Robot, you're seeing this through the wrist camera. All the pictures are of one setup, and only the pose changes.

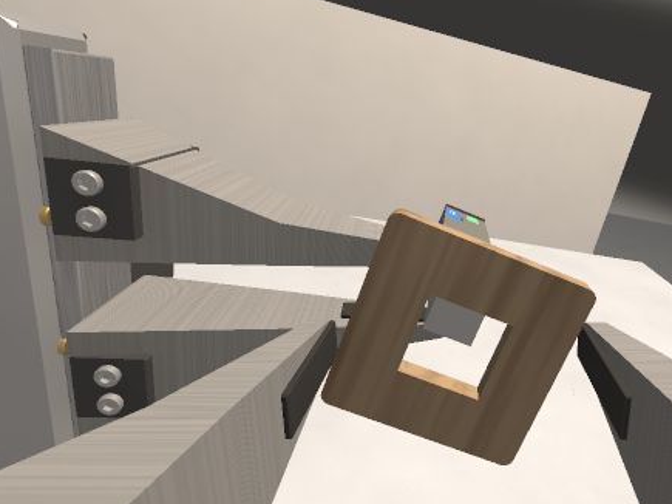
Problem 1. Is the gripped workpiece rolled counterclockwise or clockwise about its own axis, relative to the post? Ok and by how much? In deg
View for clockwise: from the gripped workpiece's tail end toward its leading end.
0.0 degrees
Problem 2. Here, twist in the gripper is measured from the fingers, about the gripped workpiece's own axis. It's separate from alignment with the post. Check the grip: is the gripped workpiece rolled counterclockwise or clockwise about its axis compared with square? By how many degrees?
clockwise, 22.1 degrees
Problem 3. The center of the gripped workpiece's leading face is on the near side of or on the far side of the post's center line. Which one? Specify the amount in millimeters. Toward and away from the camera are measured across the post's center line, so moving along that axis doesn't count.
far side, 0.9 mm
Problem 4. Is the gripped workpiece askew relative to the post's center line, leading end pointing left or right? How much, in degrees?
0.0 degrees
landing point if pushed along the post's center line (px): [455, 318]
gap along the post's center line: 12.0 mm

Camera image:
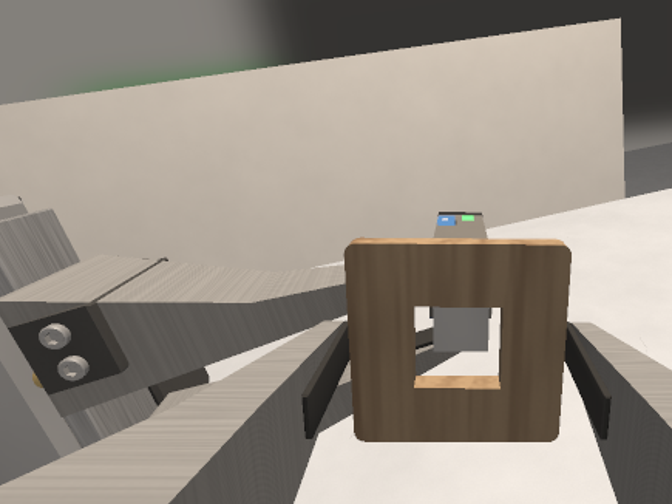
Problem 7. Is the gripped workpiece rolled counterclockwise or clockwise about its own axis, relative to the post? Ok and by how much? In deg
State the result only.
0.0 degrees
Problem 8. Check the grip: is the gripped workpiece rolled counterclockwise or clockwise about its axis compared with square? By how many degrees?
0.0 degrees
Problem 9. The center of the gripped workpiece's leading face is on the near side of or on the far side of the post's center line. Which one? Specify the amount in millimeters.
far side, 1.3 mm
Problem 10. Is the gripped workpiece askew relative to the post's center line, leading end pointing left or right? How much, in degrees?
0.0 degrees
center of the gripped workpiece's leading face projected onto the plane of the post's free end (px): [457, 330]
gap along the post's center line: 4.2 mm
